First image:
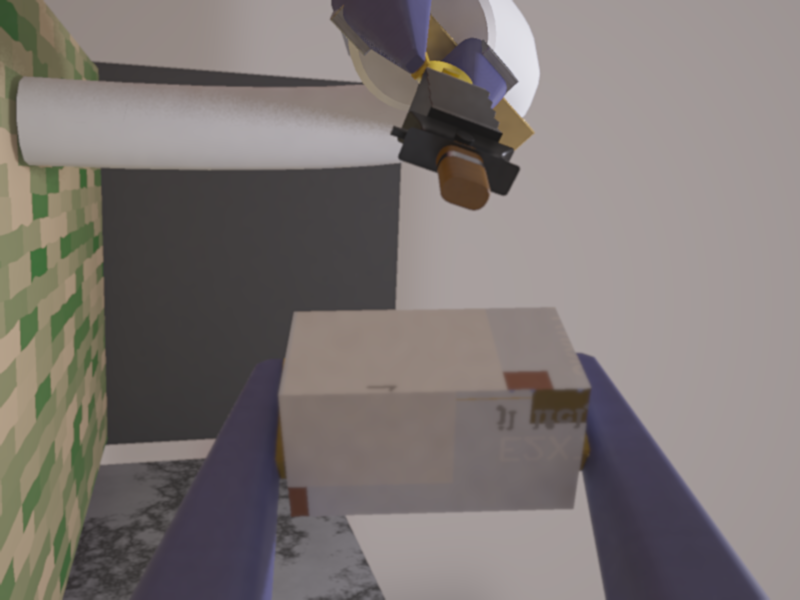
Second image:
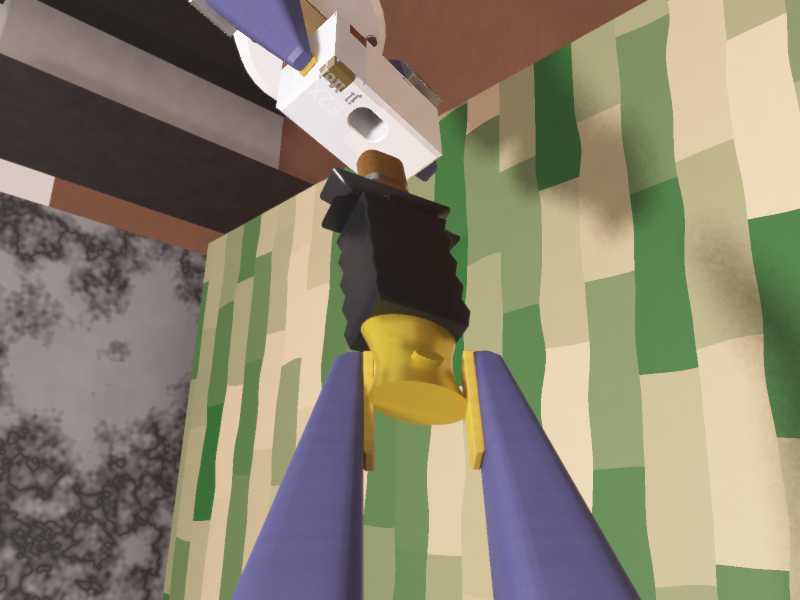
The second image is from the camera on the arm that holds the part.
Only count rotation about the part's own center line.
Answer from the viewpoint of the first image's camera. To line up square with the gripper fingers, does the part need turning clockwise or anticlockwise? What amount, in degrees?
Clockwise, 25.2°
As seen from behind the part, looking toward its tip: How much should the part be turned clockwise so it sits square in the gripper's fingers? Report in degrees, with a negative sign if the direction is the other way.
-25.2
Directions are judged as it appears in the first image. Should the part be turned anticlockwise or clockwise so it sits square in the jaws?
Clockwise
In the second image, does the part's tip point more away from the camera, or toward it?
Away
